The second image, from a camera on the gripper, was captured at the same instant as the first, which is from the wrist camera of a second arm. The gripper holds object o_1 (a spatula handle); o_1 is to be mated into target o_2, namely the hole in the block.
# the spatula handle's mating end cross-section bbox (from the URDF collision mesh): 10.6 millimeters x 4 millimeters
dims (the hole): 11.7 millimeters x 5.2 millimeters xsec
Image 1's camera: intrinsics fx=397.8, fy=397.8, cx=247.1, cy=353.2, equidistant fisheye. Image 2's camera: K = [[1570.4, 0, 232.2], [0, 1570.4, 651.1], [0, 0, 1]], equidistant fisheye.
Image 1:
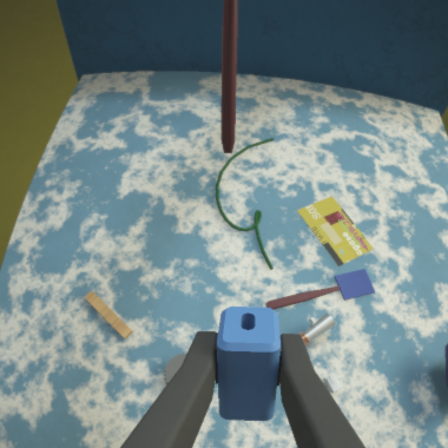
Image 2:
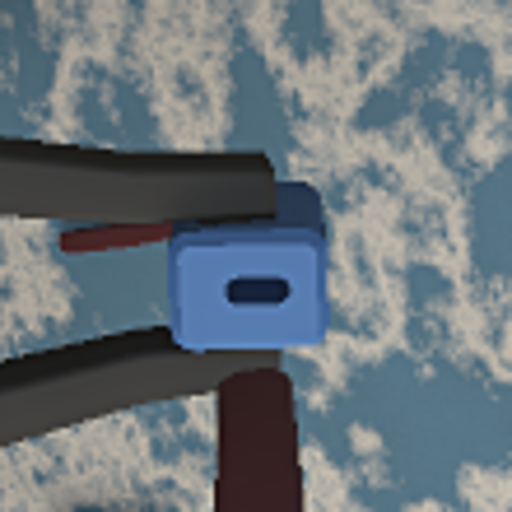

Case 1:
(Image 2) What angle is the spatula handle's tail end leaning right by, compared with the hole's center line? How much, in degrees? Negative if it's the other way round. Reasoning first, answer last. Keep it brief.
Leading end at (254, 377)
30 mm back along its center line: (258, 465)
If it were straight, that would be at (252, 465)
The difference has a component of 5.8 px right
At about 8.12 px/mm, that's 5.8 / 8.12 = 0.7 mm
Its tail end leans asin(0.7 / 30) = 1° that way, so its leading end points left
Final answer: 1
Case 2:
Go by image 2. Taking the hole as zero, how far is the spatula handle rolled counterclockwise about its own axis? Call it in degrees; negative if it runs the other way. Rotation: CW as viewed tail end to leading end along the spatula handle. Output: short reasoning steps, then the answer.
Across its leading end, its midline runs from (231, 380) to (276, 373)
Matched to the hole, that would run from (231, 377) to (276, 376)
So it's rolled about 6° counterclockwise
Final answer: 6
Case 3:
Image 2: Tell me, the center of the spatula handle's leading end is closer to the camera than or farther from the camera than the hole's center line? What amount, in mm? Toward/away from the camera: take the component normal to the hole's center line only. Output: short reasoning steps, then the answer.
Image 2: leading end at (254, 377), hole at (257, 291)
Image 1: leading end at (227, 152), hole at (248, 321)
Let g be the gap along the axis, d the offset away from image 2's camera, and s the offset to the right in image 2
s ≈ -0.3 mm
In image 2 it looks 12.1 mm out along the axis: 0.31 g + 0.95 d = 12.1
In image 1 it looks 52.2 mm out along the axis: 0.84 g - 0.03 d + 0.53 s = 52.2
Solving: g = 62.1 mm, d = -7.5 mm
Final answer: Closer, 7.5 mm
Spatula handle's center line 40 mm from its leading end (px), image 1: (229, 27)
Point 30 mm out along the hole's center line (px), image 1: (250, 246)
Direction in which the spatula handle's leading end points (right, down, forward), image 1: [-0.02, 0.81, 0.58]
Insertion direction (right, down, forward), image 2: [0.02, -0.52, 0.85]
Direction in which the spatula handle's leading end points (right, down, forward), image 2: [0.00, -0.52, 0.85]
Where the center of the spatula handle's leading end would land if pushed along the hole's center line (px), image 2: (256, 250)
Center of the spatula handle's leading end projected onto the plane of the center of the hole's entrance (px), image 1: (227, 320)
